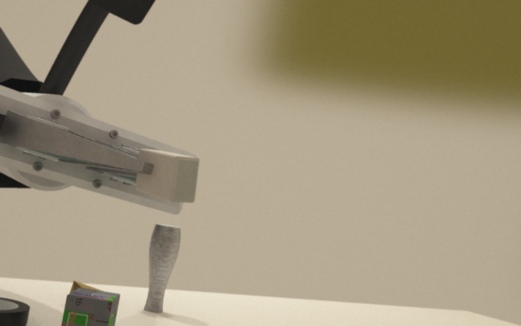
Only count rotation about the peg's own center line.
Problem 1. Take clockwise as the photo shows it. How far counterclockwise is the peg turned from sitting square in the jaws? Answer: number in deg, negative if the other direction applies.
13
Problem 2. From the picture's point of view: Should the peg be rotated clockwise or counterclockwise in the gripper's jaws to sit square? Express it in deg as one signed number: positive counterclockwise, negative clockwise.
-13
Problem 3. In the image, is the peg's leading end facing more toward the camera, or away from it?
toward
